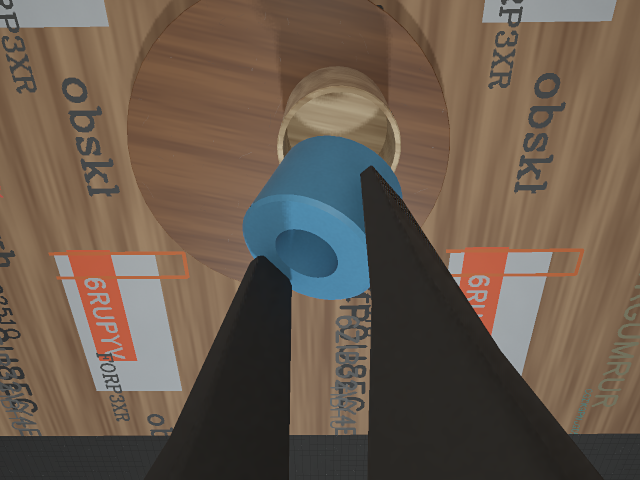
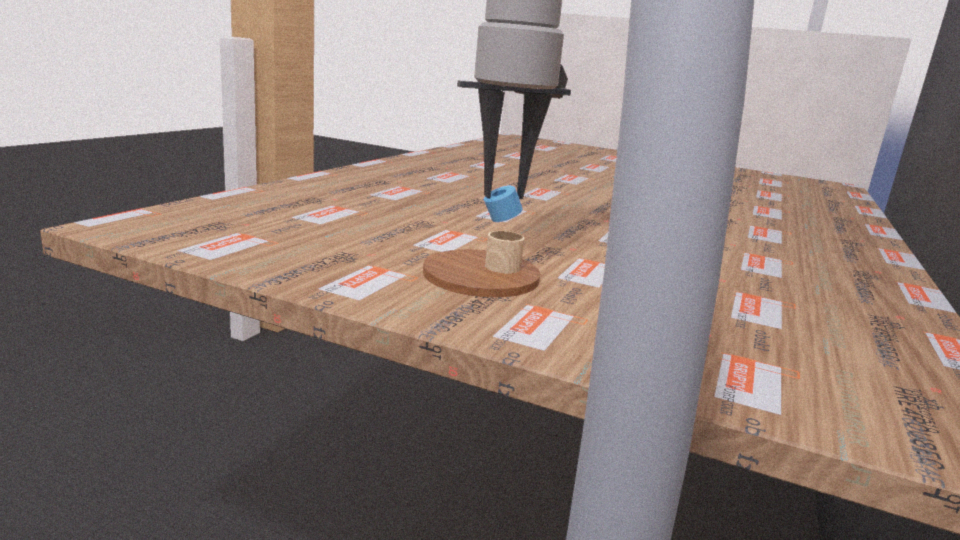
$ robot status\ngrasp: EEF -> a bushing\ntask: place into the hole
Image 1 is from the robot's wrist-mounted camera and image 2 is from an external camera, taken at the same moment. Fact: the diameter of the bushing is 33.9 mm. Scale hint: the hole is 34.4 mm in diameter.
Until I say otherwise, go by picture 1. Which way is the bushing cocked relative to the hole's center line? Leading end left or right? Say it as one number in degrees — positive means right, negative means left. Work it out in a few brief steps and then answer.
Leading end at (339, 191)
20 mm back along its center line: (312, 242)
If it were straight, that would be at (342, 225)
The difference has a component of 32.0 px left
At about 4.28 px/mm, that's 32.0 / 4.28 = 7.5 mm
Its tail end leans asin(7.5 / 20) = 22° that way, so its leading end points right
Final answer: 22
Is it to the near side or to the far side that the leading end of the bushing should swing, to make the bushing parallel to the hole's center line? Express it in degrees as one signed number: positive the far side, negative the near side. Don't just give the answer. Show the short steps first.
Leading end at (339, 191)
20 mm back along its center line: (312, 242)
If it were straight, that would be at (342, 225)
The difference has a component of 18.6 px to the far side
At about 3.78 px/mm, that's 18.6 / 3.78 = 4.9 mm
Its tail end leans asin(4.9 / 20) = 14° that way, so its leading end points to the near side
Final answer: 14
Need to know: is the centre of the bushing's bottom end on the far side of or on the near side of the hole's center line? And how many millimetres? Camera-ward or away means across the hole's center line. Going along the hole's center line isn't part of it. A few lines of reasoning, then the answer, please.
Picture 1: leading end at (339, 191), hole at (339, 149)
Picture 2: leading end at (507, 214), hole at (506, 235)
Let g be the gap along the axis, d the offset away from picture 1's camera, and s the offset to the right in picture 1
s ≈ -0.9 mm
In picture 1 it looks 10.7 mm out along the axis: 0.31 g + 0.95 d + 0.01 s = 10.7
In picture 2 it looks 22.0 mm out along the axis: 0.96 g - 0.26 d - 0.07 s = 22.0
Solving: g = 23.8 mm, d = 3.5 mm
Final answer: 3.5 mm to the far side
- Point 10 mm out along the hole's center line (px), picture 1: (340, 160)
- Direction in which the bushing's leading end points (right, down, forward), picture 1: [0.35, -0.68, 0.65]
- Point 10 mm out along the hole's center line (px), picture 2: (507, 226)
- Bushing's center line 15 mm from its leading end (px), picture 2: (502, 201)
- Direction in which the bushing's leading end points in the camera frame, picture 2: [0.35, 0.84, 0.41]
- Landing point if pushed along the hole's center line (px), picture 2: (504, 236)
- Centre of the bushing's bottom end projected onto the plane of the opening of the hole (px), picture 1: (337, 160)
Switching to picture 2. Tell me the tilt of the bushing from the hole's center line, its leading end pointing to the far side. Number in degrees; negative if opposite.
9
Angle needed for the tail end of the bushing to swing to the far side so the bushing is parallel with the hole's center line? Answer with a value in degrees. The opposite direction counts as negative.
9
